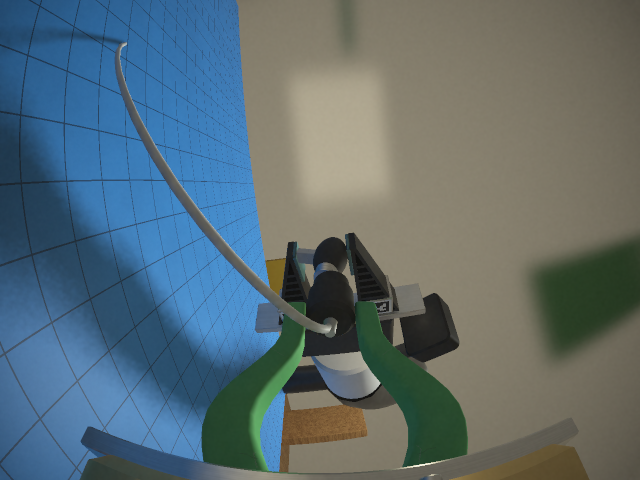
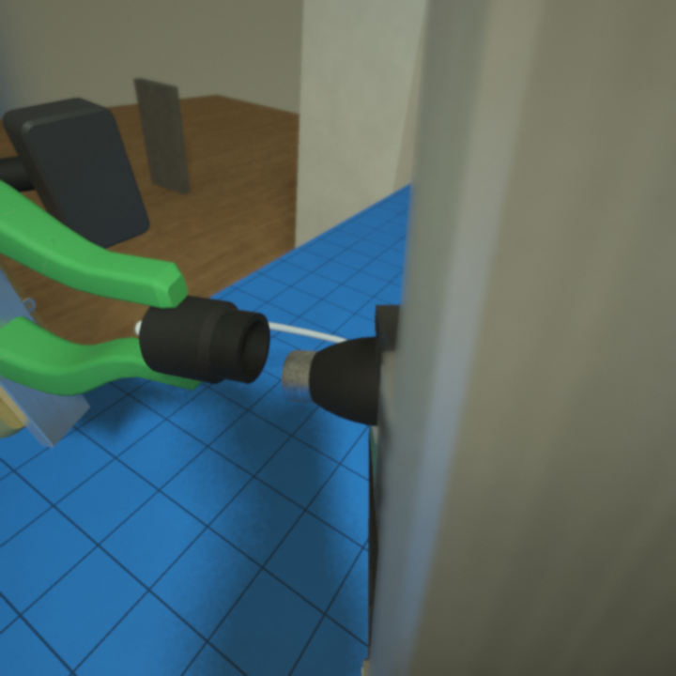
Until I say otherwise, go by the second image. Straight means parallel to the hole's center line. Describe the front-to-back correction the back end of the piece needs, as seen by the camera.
Leaning away from the camera

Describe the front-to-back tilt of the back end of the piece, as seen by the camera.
Leaning toward the camera

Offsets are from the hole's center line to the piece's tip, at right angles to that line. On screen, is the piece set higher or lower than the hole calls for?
lower

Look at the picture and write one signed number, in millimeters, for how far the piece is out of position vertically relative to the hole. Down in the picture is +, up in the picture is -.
+4 mm

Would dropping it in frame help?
No

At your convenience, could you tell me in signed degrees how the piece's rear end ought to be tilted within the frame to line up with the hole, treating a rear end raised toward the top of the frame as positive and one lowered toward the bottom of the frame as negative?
-7°

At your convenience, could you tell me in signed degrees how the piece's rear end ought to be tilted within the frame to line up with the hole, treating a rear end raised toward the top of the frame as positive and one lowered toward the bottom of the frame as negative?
-7°
